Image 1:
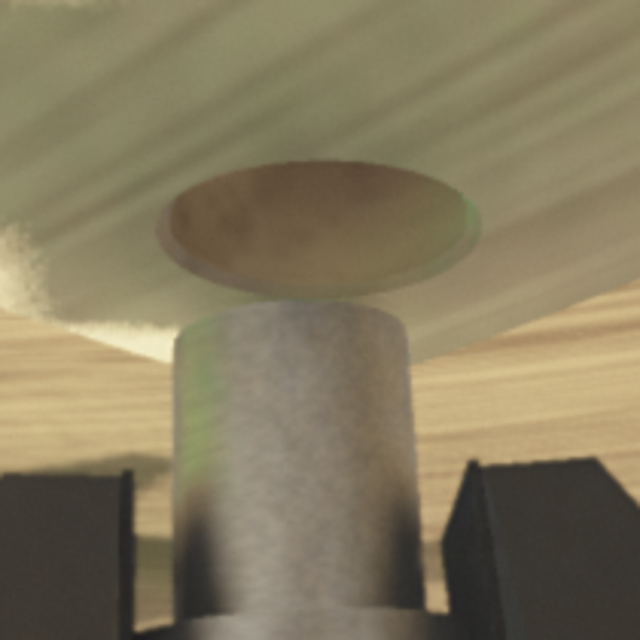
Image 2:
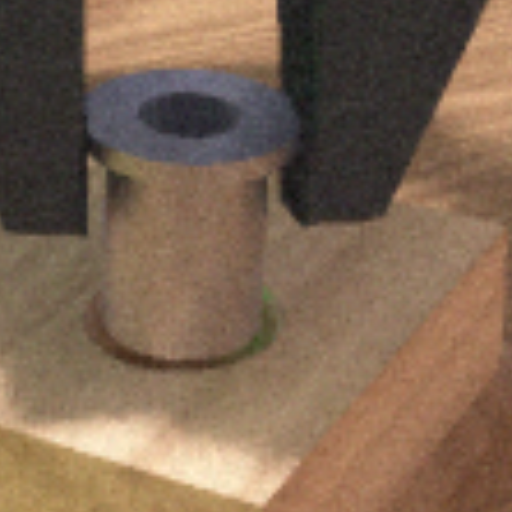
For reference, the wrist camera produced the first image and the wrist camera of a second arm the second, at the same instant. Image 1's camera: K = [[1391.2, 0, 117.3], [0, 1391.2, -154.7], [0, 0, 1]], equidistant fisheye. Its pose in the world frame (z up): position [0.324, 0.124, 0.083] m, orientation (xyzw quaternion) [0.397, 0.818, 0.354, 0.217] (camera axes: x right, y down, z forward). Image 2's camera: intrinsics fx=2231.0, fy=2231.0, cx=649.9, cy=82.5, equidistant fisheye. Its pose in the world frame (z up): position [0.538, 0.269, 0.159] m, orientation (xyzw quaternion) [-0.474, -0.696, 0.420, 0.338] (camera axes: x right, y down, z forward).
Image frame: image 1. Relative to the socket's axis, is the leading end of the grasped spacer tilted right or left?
left
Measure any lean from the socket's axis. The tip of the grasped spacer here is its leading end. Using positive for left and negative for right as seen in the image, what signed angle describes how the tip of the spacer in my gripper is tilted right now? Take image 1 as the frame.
3.3°
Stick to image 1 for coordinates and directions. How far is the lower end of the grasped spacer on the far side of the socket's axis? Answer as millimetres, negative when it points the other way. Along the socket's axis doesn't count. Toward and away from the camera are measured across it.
7.0
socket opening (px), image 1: [319, 236]
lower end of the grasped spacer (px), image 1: [290, 343]
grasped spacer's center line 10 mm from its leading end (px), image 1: [296, 496]
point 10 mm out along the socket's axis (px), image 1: [317, 395]
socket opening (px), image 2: [183, 317]
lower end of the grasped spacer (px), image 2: [182, 318]
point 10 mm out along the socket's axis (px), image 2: [180, 225]
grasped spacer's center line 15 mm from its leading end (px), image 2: [187, 172]
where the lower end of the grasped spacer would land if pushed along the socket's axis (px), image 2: [183, 357]
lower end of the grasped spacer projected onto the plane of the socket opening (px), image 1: [291, 282]
